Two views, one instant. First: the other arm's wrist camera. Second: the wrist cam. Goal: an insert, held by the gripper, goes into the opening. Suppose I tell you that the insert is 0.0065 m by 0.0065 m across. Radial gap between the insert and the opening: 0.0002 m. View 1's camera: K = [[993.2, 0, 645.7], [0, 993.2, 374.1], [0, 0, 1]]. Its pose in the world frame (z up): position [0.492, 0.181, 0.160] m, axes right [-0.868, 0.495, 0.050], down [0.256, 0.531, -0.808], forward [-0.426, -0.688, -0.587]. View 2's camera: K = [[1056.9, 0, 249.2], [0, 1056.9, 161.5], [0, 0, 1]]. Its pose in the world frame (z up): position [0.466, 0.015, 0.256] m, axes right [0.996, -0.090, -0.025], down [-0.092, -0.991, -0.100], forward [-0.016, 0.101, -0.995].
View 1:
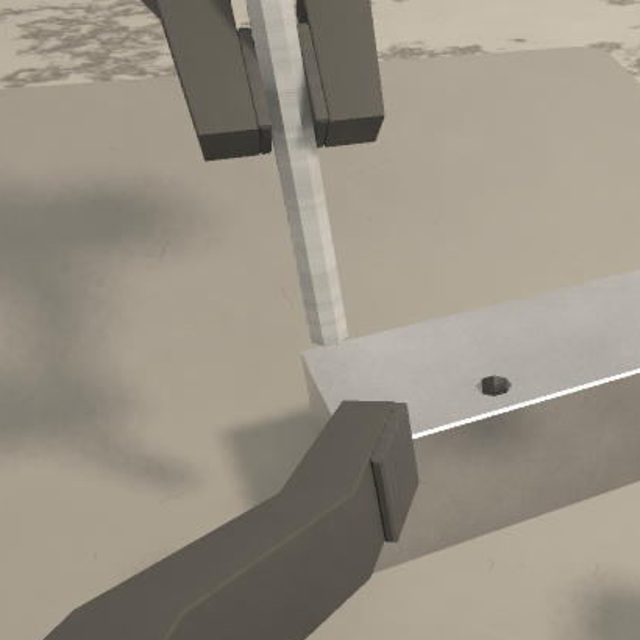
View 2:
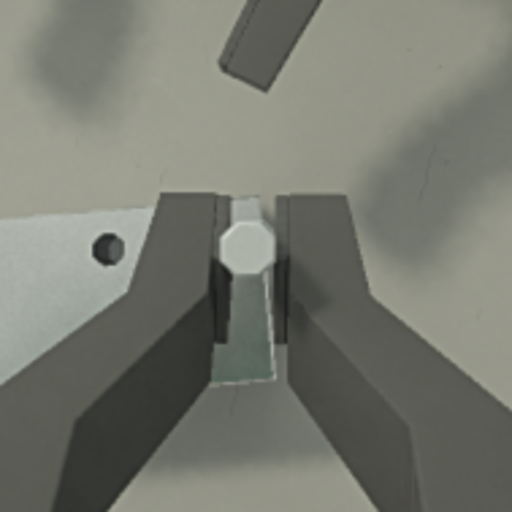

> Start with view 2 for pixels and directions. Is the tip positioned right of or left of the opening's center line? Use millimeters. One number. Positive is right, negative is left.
31.5
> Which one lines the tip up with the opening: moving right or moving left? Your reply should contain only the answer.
Left
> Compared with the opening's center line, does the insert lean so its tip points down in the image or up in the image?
Up
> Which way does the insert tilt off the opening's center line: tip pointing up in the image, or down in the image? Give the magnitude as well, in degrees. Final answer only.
3 degrees up
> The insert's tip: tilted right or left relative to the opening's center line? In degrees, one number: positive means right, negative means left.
0
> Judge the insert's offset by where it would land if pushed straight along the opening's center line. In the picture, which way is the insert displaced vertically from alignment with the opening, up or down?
Up
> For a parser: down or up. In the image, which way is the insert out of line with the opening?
up
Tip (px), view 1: [329, 337]
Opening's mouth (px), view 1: [494, 385]
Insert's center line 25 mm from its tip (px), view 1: [306, 213]
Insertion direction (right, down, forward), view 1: [-0.05, 0.81, 0.59]
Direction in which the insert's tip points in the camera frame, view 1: [-0.02, 0.83, 0.55]
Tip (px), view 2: [256, 236]
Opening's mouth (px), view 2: [108, 249]
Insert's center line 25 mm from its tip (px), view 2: [254, 239]
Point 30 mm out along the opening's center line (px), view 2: [82, 246]
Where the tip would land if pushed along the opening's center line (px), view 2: [257, 239]
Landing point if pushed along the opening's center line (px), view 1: [343, 425]
